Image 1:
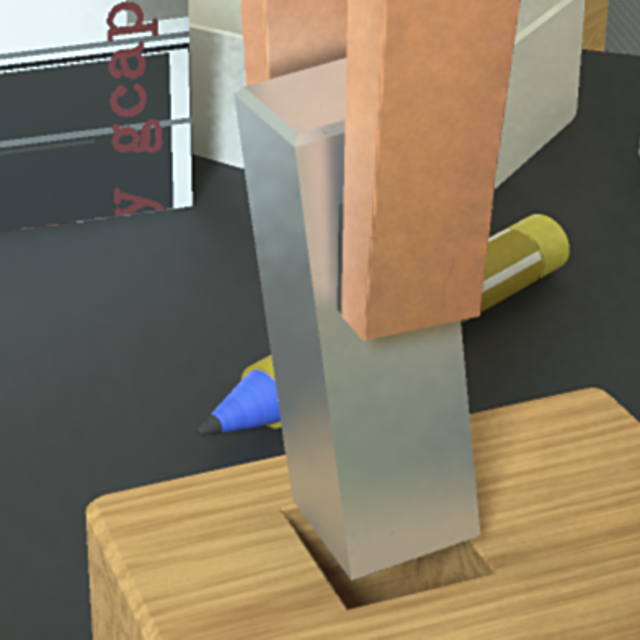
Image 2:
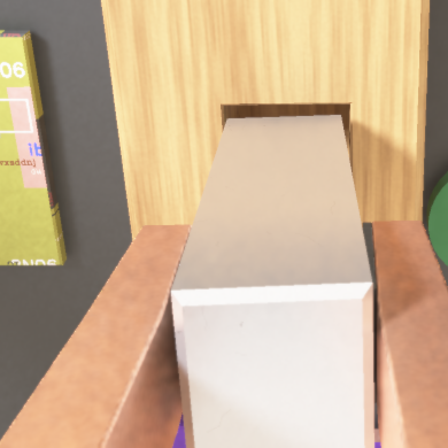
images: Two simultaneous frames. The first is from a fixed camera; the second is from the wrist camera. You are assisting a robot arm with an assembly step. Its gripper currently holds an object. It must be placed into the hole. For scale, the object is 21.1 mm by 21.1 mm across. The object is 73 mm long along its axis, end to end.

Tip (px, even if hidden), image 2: [286, 168]
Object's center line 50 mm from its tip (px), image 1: [350, 238]

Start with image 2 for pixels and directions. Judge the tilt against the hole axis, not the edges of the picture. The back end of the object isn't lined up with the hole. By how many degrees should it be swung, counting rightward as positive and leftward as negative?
-2°
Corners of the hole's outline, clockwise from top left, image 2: [222, 105], [350, 104], [350, 217], [231, 218]

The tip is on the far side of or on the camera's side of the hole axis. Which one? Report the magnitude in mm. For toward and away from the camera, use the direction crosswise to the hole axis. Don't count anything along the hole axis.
Camera's side, 0.3 mm
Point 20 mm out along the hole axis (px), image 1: [388, 431]
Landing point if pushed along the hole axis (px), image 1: [383, 540]
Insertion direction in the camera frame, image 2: [0.00, -0.42, 0.91]
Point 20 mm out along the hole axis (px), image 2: [282, 210]
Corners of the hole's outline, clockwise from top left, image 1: [282, 508], [419, 477], [495, 571], [347, 608]
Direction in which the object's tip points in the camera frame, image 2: [-0.04, -0.32, 0.95]
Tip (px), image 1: [384, 523]
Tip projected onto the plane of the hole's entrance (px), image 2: [287, 161]

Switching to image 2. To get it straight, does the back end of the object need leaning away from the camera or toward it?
Away from the camera
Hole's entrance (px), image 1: [385, 539]
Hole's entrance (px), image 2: [288, 163]

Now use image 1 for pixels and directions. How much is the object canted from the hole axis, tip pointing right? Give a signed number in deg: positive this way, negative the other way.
7

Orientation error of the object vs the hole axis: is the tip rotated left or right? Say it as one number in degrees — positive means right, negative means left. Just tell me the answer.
7
